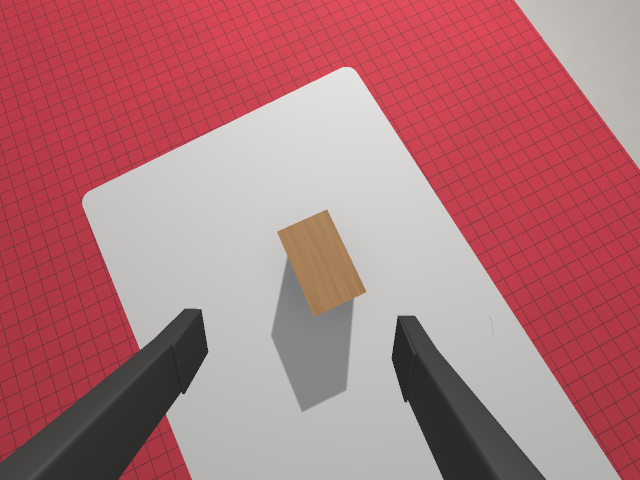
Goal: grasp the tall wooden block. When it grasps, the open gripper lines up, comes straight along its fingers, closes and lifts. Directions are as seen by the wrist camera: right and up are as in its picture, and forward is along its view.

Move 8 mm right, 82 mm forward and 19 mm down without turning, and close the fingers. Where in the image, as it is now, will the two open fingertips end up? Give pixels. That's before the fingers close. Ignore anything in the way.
[263, 318] and [374, 321]

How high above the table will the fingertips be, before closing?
20 mm

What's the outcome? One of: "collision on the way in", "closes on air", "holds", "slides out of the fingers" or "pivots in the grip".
slides out of the fingers
